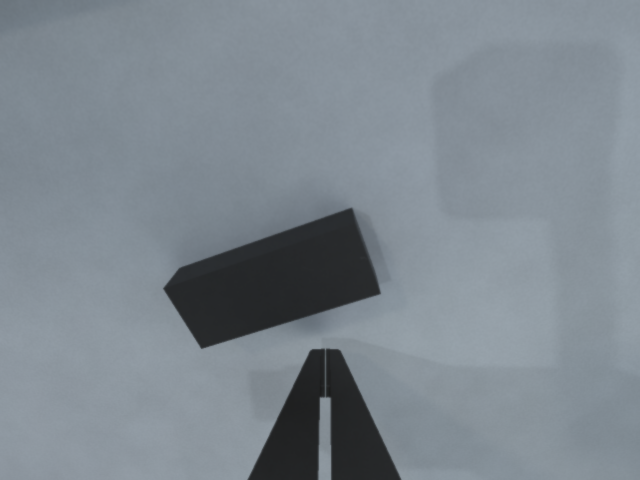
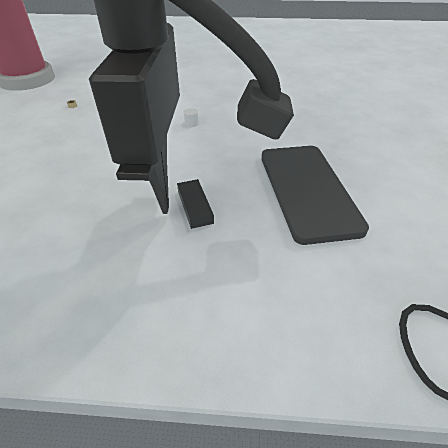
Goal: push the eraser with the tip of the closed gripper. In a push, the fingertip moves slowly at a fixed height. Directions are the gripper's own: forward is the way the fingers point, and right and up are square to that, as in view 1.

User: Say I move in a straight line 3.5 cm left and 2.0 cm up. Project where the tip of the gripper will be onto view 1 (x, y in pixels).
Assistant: (208, 300)

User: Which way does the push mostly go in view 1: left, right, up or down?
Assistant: left

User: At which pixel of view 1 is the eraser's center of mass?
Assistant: (274, 280)

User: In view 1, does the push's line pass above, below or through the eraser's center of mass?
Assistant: Below it

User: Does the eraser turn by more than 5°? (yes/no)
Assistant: yes

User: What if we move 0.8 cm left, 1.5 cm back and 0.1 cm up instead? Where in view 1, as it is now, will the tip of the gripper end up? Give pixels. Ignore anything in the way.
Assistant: (296, 385)

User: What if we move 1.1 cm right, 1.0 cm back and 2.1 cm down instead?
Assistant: (360, 425)
